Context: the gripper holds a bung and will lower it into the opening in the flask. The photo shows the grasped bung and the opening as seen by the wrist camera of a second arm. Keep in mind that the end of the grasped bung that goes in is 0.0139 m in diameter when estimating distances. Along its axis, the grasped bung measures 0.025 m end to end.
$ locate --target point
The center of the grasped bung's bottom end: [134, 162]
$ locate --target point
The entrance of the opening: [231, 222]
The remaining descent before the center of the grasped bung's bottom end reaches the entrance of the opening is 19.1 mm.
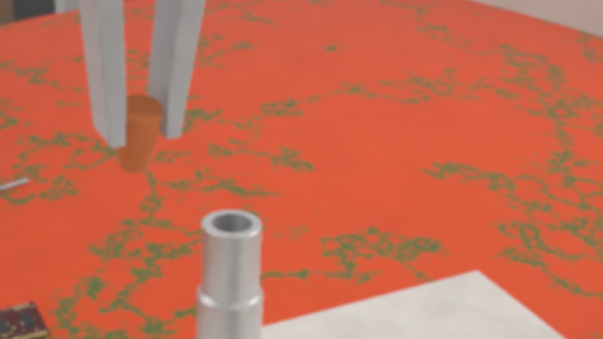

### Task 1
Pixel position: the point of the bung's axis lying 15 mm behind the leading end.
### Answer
[137, 130]
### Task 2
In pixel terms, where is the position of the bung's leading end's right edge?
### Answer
[150, 163]
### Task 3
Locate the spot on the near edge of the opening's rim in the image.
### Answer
[233, 232]
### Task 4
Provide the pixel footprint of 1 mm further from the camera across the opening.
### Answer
1.3
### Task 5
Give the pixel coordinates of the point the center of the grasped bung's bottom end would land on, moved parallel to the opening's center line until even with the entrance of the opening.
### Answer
[135, 211]
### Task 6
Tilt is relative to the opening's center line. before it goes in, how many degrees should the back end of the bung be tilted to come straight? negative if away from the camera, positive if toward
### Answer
-21°
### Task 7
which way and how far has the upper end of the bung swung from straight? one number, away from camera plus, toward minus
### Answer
-21°
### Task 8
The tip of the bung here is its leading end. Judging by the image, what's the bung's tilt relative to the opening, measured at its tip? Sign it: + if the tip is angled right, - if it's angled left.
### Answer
-8°
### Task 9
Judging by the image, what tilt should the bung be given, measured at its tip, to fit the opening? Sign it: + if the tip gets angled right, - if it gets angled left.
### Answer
8°
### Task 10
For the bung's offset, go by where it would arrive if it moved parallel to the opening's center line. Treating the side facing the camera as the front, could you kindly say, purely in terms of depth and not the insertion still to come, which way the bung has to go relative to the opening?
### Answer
Toward the front
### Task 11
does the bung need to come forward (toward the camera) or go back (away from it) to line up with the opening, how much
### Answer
forward, 10 mm
